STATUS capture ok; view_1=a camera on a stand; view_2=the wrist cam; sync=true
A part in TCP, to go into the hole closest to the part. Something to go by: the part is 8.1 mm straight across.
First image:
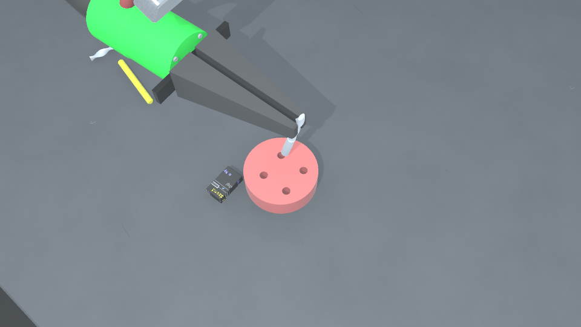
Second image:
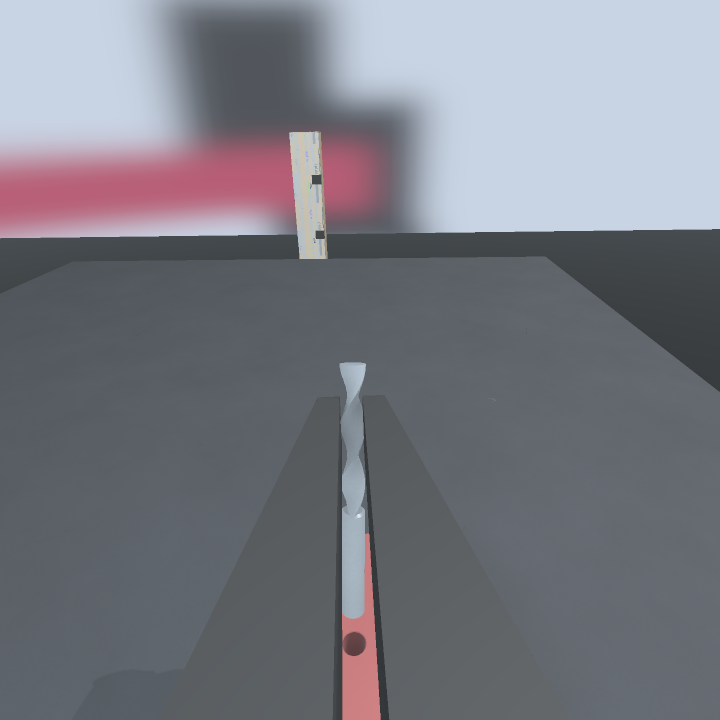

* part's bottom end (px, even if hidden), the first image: (284, 152)
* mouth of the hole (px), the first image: (281, 155)
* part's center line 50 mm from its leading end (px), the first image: (293, 134)
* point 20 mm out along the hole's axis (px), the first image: (280, 145)
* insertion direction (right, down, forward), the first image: [-0.01, 0.46, 0.89]
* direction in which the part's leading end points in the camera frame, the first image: [-0.17, 0.31, 0.93]
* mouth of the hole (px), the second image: (354, 643)
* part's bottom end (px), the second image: (353, 611)
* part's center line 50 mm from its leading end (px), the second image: (352, 485)
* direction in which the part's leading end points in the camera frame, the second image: [0.00, 0.97, 0.25]
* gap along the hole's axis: 10.7 mm
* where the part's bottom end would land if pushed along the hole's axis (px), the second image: (353, 629)
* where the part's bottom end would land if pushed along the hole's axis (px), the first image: (284, 157)

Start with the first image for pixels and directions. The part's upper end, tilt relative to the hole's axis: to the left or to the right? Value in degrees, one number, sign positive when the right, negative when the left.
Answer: 9

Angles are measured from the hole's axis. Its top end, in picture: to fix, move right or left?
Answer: left

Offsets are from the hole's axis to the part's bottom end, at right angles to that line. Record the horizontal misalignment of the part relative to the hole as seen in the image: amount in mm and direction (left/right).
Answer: 3.8 mm right

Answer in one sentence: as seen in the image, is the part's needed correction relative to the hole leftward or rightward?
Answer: Its needed correction is leftward.

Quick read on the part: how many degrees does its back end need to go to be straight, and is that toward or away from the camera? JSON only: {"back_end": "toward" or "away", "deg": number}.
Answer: {"back_end": "away", "deg": 9}

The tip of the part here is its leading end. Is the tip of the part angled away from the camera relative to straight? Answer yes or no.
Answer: yes

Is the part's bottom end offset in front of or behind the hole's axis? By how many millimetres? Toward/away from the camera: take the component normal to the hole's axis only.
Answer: in front, 3.1 mm

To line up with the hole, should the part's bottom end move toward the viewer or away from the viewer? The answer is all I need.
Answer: away
